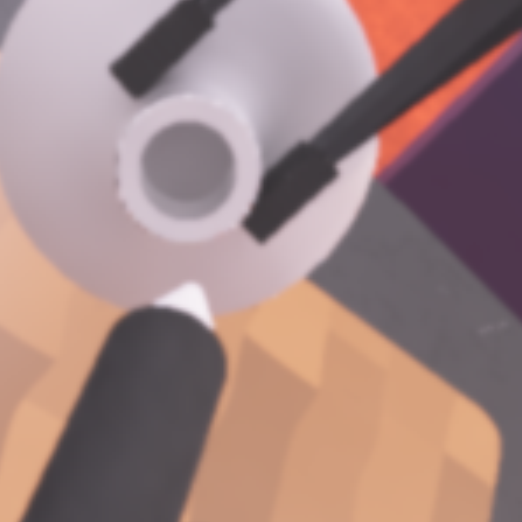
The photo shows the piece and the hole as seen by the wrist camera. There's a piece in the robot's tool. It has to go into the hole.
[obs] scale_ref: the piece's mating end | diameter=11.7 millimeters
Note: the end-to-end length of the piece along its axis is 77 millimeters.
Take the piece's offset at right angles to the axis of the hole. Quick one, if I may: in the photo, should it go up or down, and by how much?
Up, 3.4 mm
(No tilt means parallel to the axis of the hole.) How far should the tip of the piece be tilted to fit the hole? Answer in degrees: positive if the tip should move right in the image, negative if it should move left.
-10.7°
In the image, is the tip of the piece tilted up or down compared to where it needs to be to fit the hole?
up
